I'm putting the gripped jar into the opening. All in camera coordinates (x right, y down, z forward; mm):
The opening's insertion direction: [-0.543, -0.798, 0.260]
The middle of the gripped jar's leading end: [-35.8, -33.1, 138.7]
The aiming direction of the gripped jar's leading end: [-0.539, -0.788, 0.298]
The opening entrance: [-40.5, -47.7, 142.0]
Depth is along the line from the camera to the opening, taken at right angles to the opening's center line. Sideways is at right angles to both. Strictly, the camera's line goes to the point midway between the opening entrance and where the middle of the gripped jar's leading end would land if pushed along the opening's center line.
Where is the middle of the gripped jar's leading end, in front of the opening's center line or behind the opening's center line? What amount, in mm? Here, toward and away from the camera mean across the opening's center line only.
behind, 0.9 mm

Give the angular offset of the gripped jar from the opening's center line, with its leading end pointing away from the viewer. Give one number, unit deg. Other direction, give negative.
2

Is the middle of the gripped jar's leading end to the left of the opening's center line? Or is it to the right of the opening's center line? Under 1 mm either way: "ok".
left

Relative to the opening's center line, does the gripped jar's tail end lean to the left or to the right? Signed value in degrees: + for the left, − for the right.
0
